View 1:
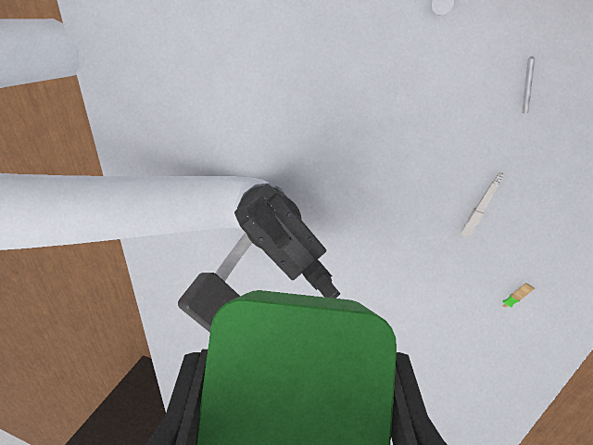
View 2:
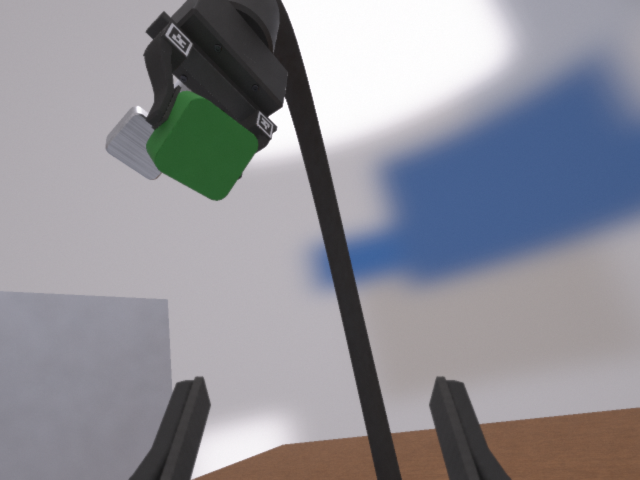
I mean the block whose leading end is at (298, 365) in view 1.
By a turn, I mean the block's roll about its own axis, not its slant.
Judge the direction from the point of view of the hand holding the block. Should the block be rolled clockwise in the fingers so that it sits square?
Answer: No
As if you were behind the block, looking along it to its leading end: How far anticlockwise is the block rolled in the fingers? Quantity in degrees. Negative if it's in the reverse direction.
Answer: -6
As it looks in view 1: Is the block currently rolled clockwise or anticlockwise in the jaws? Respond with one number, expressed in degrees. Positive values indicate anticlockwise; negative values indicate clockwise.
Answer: -6
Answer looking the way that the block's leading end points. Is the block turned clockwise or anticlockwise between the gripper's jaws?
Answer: Clockwise
